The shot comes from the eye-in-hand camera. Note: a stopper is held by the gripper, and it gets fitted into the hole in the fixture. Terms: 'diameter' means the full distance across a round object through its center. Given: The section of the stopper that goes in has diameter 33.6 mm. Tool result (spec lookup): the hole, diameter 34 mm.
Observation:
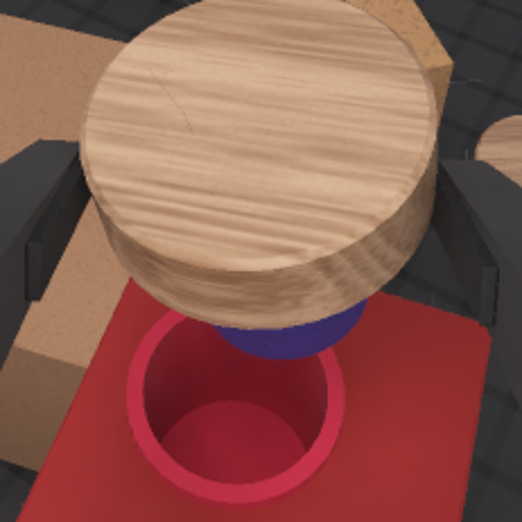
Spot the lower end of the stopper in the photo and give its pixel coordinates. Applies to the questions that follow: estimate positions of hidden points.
(284, 278)
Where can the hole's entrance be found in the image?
(235, 388)
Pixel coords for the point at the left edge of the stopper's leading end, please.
(200, 278)
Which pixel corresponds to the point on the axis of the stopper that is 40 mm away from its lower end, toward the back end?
(255, 116)
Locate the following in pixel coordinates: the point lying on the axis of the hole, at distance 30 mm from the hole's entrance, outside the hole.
(238, 302)
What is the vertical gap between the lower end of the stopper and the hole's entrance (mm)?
38.4 mm
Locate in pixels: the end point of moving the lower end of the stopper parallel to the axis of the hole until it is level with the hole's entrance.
(273, 392)
